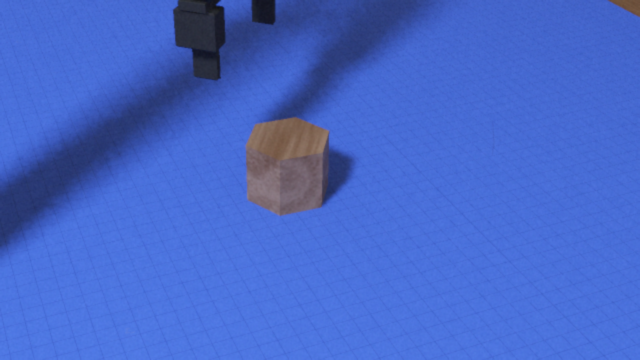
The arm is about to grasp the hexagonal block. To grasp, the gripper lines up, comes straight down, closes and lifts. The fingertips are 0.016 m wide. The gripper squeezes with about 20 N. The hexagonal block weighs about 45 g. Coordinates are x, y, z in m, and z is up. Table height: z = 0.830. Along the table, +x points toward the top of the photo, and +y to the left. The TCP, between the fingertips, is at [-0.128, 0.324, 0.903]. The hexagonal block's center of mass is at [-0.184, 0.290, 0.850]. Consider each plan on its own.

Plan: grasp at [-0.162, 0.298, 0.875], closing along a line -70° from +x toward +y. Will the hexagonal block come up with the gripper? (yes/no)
no

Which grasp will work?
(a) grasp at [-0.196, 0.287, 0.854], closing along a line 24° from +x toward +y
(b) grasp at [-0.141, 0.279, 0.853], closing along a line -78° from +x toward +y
(a)

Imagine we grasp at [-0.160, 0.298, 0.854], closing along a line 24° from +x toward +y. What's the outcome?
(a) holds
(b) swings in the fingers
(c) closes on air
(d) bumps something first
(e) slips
d

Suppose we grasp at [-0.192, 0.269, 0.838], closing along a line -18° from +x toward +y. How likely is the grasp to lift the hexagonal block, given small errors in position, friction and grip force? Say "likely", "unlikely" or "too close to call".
too close to call

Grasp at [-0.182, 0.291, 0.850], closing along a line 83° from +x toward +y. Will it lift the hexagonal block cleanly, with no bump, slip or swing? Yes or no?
Yes

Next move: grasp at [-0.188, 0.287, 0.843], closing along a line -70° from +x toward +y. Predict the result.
It's held firmly, and lifts cleanly.

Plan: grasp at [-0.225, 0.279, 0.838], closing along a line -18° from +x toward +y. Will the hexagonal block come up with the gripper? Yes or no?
No

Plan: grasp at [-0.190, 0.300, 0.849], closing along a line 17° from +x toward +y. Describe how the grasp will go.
It's held firmly, and lifts cleanly.

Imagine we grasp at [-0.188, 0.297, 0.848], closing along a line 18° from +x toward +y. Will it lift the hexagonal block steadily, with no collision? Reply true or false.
true

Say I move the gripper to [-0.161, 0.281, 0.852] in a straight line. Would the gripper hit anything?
Yes.

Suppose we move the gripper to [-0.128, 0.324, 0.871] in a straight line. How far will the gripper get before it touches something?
All the way

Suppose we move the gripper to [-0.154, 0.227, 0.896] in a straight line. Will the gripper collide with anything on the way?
No
